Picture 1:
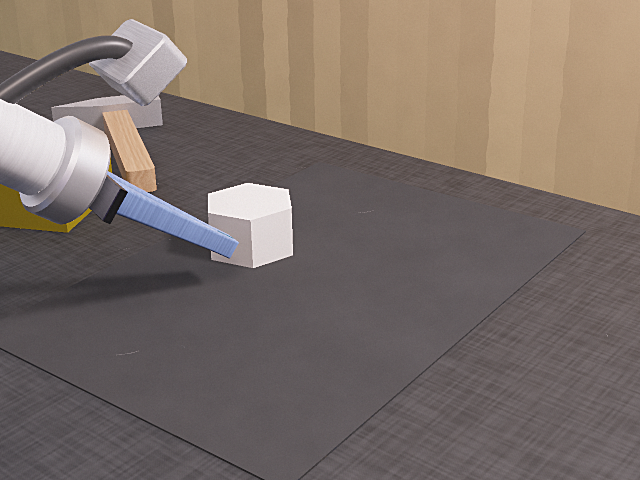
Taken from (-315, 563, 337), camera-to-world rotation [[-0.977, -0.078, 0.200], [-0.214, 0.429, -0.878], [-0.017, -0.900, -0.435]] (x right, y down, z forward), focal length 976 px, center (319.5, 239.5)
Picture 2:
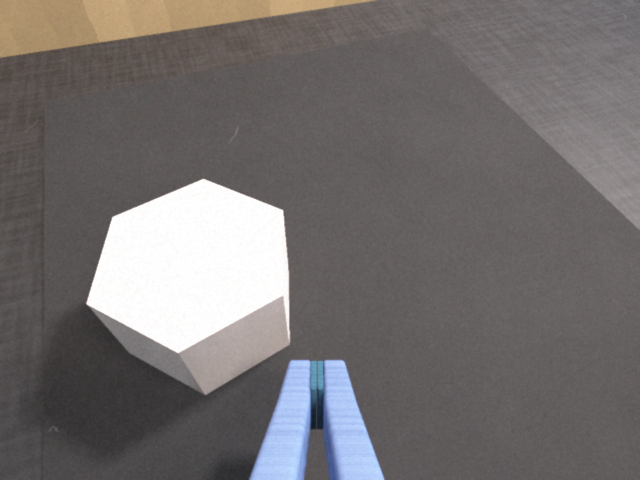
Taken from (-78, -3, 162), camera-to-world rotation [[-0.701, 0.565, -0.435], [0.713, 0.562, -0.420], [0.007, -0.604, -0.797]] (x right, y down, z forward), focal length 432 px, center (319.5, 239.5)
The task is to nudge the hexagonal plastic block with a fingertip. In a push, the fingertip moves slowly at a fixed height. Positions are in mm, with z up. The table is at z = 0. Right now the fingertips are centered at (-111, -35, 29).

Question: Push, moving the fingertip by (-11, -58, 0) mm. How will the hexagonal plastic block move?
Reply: It slides, and turns counterclockwise by about 25° (seen from above).

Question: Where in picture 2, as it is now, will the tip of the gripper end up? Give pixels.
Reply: (228, 251)

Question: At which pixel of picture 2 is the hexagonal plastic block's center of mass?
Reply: (204, 283)

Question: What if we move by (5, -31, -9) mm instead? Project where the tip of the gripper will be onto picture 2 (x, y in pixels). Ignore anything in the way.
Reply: (244, 336)
